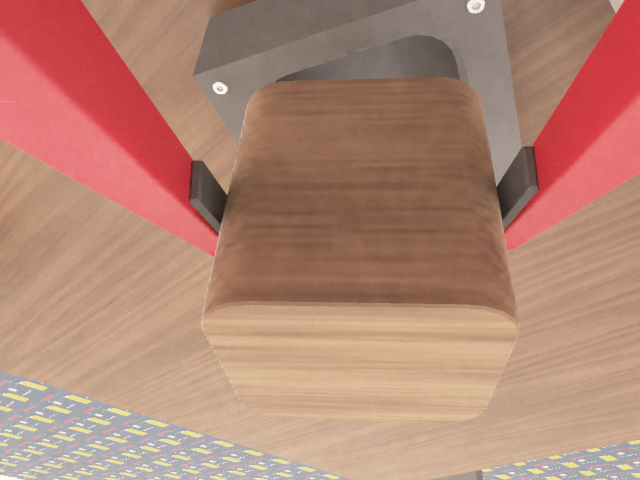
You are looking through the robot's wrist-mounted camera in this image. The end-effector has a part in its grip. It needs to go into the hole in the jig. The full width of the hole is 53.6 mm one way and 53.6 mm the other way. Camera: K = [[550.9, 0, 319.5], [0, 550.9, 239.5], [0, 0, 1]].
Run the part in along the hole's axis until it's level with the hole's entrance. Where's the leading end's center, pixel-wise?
(362, 95)

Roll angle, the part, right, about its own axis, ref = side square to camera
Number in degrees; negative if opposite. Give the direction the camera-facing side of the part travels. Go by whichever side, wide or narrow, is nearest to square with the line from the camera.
-2

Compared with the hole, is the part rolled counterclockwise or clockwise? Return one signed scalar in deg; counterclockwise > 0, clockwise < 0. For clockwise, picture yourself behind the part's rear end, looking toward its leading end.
-17

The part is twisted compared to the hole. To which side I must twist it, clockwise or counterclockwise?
Counterclockwise

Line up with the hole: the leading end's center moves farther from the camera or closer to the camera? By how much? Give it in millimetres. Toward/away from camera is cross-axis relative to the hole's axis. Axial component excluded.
farther, 15 mm

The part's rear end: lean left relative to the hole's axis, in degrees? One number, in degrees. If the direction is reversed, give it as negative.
1

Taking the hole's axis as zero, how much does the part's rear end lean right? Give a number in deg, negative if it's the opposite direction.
-1

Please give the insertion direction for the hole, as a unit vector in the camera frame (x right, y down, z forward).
[0.04, -0.80, 0.60]

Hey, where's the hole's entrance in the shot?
(375, 135)

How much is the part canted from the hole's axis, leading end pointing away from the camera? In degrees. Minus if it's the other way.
-1

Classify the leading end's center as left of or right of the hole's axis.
left

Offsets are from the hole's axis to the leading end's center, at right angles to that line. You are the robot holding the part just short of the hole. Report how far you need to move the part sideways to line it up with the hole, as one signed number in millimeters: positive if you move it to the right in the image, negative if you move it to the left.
+3 mm

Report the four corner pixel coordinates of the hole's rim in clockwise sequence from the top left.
(252, 90), (448, 28), (482, 174), (323, 210)

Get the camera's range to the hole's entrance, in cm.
16.6 cm

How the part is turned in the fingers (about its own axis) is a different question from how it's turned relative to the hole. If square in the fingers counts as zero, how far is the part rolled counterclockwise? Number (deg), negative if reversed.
0

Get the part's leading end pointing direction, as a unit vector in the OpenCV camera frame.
[0.06, -0.80, 0.59]

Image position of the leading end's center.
(363, 165)

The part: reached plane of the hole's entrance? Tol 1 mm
no

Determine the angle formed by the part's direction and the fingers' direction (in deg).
69°
